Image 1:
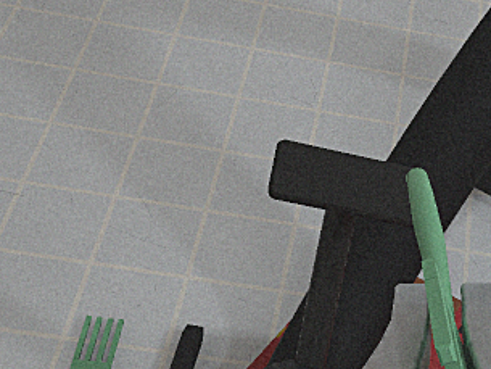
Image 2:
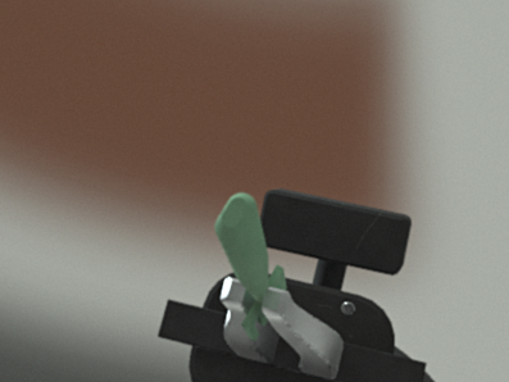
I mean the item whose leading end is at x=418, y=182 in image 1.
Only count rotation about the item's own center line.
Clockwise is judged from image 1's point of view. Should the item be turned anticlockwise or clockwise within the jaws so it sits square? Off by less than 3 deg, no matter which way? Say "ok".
Clockwise
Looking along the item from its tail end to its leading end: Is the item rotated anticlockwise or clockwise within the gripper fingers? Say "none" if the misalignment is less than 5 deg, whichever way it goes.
Anticlockwise
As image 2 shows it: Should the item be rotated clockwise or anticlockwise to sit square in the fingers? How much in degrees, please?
Anticlockwise, 17 deg
